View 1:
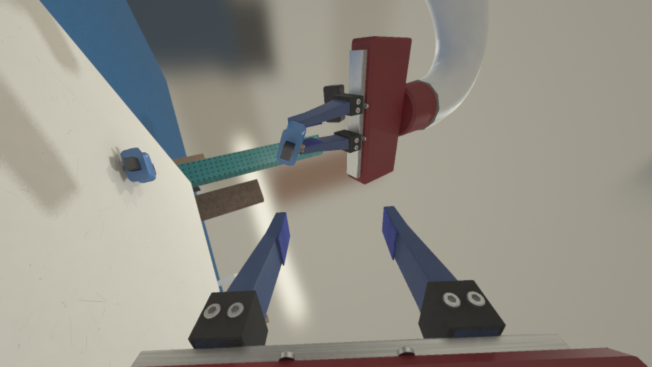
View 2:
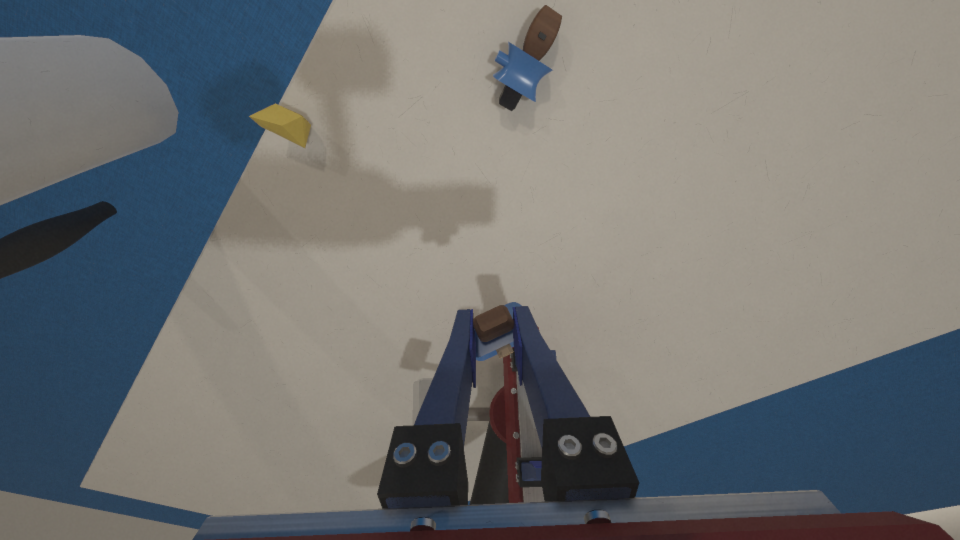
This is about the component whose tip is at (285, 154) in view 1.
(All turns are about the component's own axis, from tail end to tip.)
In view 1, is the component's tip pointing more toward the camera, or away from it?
Toward
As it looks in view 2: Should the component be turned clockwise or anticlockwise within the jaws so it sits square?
Clockwise
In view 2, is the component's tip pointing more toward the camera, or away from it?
Away
